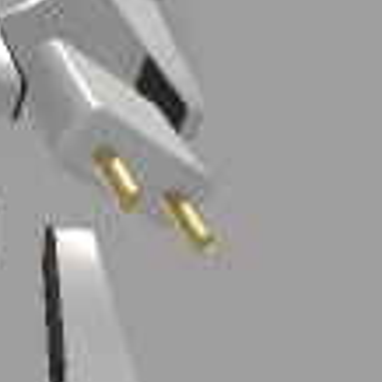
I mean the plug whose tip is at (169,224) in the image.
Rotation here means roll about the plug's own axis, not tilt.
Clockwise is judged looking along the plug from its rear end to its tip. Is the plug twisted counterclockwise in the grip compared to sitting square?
yes
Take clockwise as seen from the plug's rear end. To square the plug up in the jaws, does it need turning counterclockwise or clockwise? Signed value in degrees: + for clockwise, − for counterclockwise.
+23
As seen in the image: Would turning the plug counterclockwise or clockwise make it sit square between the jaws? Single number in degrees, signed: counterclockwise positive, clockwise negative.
+23
